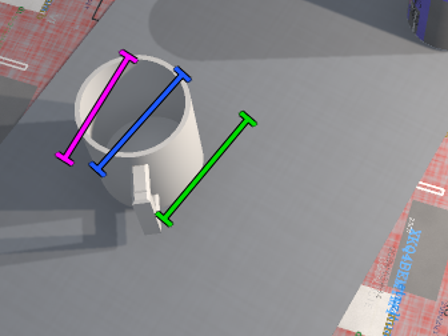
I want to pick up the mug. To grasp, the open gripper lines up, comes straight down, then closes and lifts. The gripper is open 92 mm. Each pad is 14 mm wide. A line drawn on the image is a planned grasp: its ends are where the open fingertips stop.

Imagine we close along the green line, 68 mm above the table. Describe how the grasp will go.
The fingers miss it, and close on air.
